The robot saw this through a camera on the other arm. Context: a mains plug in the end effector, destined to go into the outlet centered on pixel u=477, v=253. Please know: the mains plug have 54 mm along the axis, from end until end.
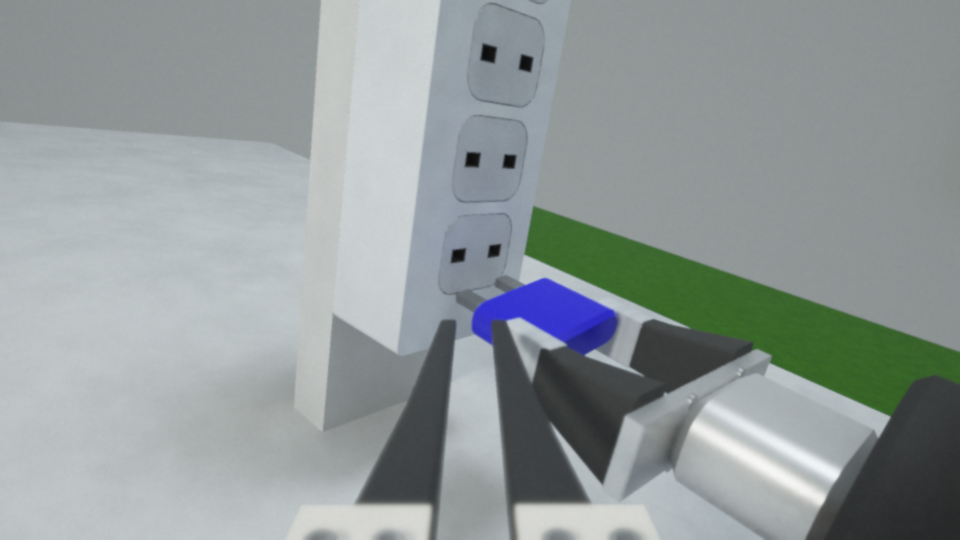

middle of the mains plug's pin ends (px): [480, 287]
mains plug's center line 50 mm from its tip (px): [573, 339]
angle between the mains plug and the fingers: 0.0 degrees
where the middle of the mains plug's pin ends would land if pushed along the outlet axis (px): [476, 285]
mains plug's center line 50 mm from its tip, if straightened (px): [580, 331]
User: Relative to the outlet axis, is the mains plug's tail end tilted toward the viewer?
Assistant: yes
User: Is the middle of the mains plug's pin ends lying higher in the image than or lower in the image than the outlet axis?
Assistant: lower
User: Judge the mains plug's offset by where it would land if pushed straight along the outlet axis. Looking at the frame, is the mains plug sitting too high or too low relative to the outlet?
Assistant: Too low
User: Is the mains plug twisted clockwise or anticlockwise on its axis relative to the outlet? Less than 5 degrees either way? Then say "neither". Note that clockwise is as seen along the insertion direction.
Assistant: anticlockwise
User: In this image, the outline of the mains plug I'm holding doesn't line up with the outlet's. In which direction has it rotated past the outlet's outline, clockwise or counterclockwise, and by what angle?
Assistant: Counterclockwise, 10.7°.
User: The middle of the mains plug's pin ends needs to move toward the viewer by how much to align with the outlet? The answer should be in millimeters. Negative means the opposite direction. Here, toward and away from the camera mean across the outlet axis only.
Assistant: 8.3
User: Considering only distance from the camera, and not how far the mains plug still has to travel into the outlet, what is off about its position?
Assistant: It is too far from the camera
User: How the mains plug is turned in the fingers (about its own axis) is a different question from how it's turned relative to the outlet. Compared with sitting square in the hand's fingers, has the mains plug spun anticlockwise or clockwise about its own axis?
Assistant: anticlockwise
